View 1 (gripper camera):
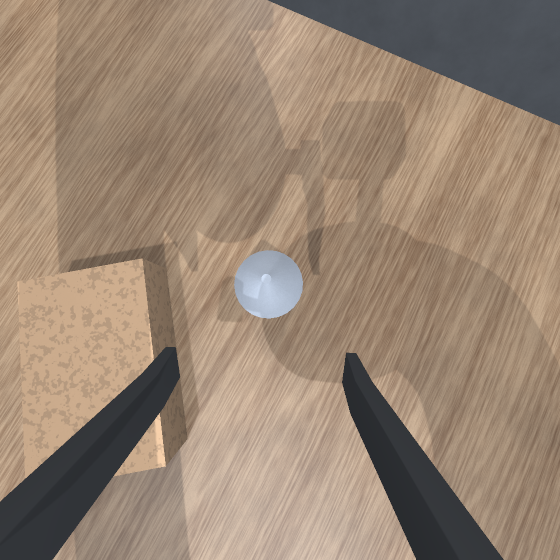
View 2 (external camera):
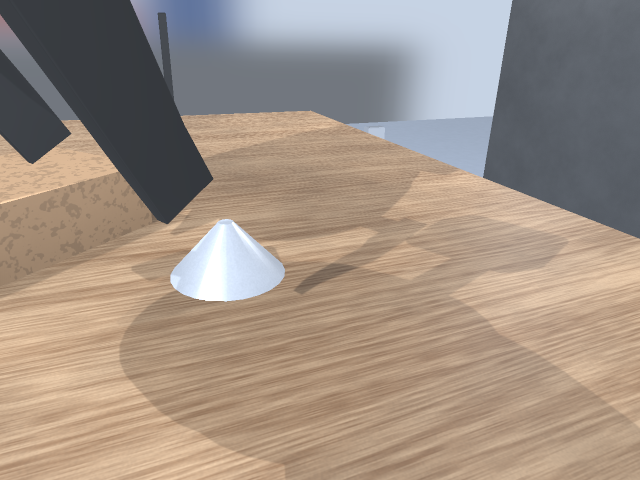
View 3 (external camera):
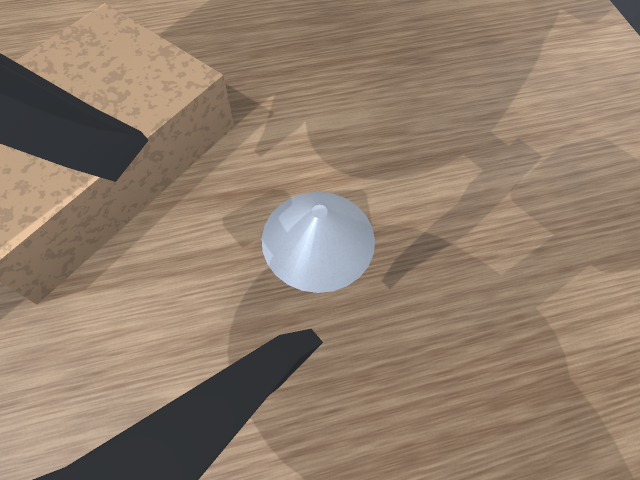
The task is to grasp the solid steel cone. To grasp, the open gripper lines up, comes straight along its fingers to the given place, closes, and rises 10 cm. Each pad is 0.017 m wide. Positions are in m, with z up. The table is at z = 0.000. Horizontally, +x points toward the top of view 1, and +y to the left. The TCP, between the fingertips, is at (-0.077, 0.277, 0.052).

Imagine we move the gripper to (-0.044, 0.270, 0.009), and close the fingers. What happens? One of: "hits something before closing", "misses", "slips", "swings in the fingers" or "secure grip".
slips

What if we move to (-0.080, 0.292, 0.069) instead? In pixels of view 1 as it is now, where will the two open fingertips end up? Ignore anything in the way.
(120, 378) and (315, 385)

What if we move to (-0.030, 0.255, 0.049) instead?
(230, 263) and (384, 267)

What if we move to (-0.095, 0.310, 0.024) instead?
(136, 388) and (272, 393)

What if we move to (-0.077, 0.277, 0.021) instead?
(199, 353) and (331, 358)

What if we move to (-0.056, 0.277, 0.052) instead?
(180, 316) and (342, 321)

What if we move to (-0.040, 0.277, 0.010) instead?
(207, 291) and (326, 295)

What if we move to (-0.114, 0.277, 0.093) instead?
(112, 526) and (382, 539)

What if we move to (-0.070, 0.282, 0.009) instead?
(197, 339) and (318, 343)
